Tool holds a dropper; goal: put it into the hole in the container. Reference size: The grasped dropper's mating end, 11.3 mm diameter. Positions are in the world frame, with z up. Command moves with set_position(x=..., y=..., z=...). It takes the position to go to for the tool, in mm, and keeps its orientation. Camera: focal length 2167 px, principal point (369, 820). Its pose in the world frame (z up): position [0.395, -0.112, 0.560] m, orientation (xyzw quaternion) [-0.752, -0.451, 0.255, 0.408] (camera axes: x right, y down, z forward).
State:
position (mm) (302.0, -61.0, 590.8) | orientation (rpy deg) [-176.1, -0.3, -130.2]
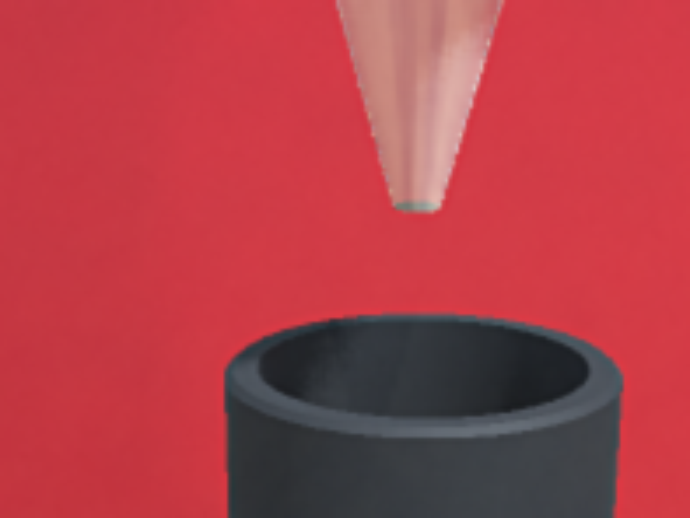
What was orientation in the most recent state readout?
[-176.1, -0.3, -130.2]
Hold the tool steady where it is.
set_position(x=302.0, y=-61.0, z=590.8)
